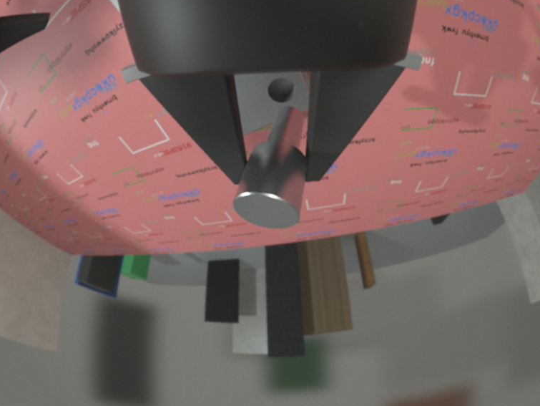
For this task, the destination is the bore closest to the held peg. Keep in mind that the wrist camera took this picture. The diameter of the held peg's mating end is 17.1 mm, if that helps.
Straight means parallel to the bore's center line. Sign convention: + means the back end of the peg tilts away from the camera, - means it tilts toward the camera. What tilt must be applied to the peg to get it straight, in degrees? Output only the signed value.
-4.2
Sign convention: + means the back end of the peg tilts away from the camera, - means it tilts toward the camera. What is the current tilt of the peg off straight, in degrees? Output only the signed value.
+4.2
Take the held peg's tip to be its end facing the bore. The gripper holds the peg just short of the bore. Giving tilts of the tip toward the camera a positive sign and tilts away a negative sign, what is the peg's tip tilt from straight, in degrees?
+4.2°
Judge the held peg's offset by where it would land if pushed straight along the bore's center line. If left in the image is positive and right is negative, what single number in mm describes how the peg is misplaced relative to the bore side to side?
-3.5 mm
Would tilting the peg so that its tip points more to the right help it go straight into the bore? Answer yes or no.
no
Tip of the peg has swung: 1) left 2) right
2
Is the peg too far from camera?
Yes
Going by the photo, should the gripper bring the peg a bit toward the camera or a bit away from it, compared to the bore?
A bit toward the camera, 4.9 mm.
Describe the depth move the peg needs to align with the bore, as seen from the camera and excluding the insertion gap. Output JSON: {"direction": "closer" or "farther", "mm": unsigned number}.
{"direction": "closer", "mm": 4.9}
